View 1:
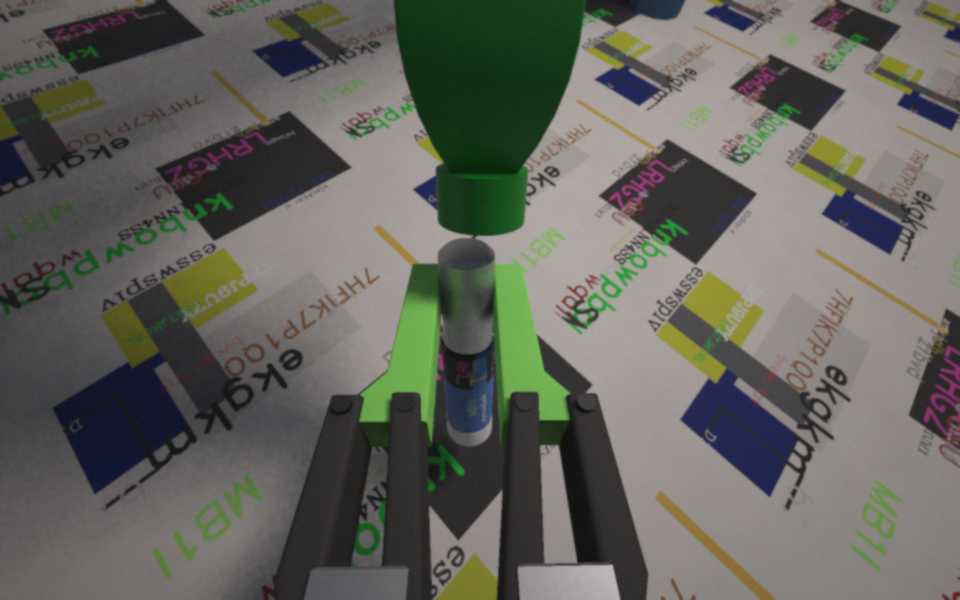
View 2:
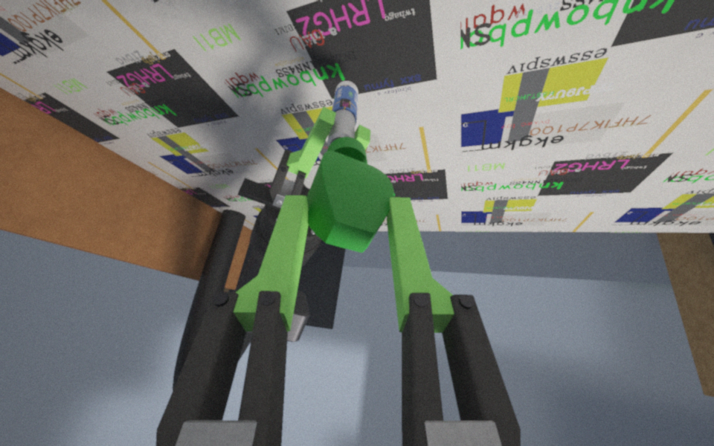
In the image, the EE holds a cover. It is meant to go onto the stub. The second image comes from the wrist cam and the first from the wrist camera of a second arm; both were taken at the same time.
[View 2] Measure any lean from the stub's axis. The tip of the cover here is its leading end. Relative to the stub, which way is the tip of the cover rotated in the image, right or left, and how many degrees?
Left, 3.0 degrees

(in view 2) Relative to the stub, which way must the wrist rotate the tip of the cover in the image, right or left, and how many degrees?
Right, 3.0 degrees

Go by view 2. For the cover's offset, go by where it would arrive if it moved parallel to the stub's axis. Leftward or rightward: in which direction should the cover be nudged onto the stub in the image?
Leftward

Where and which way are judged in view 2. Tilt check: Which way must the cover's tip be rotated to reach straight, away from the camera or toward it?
The tip must be rotated 6.3° toward the camera.

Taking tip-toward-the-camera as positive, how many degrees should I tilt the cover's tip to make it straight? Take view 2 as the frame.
6.3 degrees

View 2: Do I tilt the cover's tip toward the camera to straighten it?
Yes.
